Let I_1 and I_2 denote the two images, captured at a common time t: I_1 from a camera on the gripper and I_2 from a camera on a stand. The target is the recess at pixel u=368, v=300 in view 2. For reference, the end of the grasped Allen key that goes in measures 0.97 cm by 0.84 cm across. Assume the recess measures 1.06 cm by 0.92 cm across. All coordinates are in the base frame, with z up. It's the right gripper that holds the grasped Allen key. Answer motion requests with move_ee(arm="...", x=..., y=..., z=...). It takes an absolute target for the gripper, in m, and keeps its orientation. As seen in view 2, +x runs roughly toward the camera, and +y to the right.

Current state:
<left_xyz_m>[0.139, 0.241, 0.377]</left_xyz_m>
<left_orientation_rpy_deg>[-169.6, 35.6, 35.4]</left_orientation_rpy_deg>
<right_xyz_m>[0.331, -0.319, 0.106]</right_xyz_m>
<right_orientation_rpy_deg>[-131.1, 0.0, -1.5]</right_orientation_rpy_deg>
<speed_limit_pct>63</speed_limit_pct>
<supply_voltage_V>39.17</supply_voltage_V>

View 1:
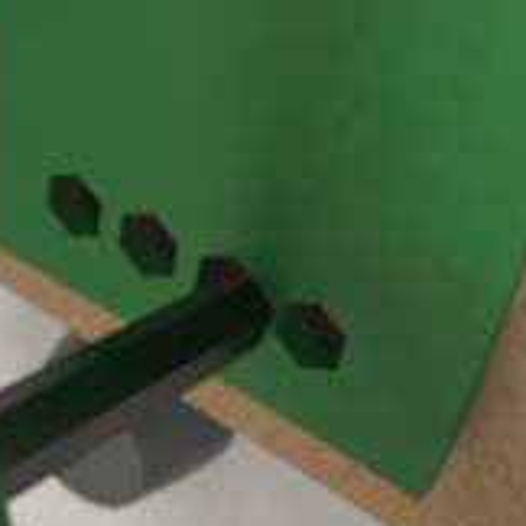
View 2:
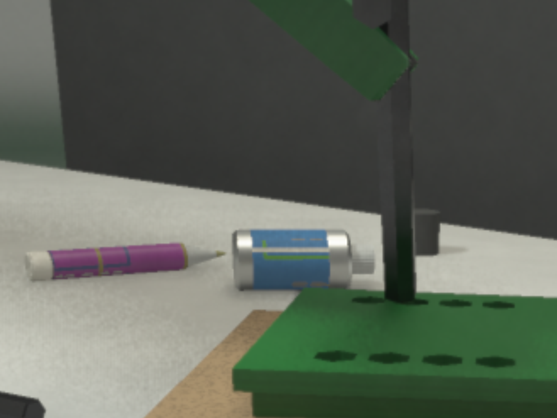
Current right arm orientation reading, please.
[-131.1, 0.0, -1.5]
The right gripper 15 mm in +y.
move_ee(arm="right", x=0.331, y=-0.304, z=0.106)
